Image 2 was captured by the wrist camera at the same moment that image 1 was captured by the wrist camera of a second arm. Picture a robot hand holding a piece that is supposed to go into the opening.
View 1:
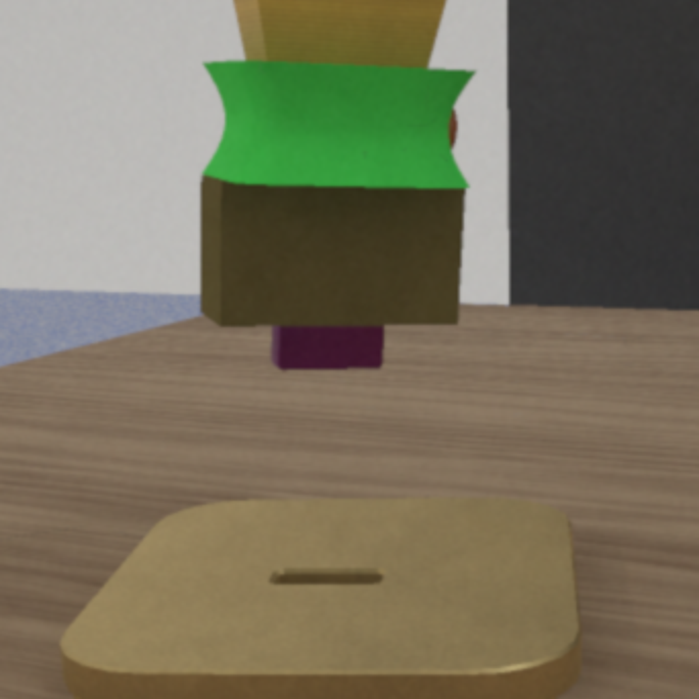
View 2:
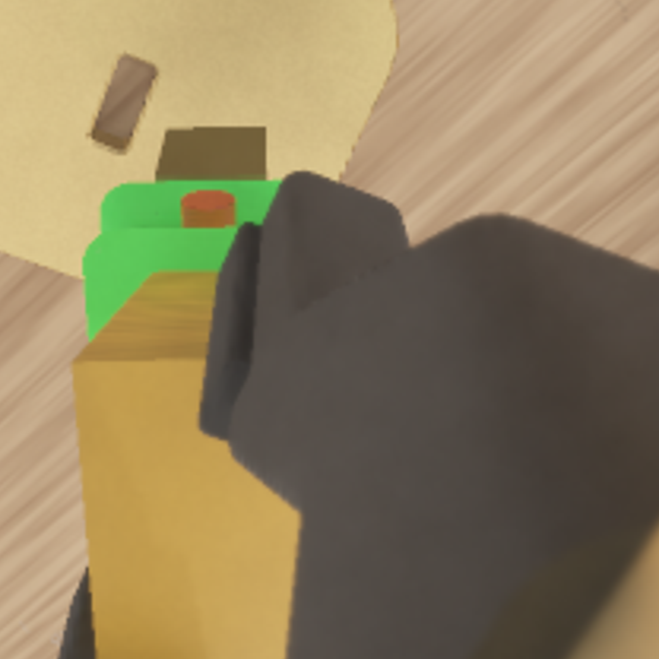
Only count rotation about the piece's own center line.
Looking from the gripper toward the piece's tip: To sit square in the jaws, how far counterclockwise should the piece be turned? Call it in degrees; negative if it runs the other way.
-23
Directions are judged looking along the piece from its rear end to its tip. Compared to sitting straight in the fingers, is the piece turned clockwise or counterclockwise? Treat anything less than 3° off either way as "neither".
Counterclockwise
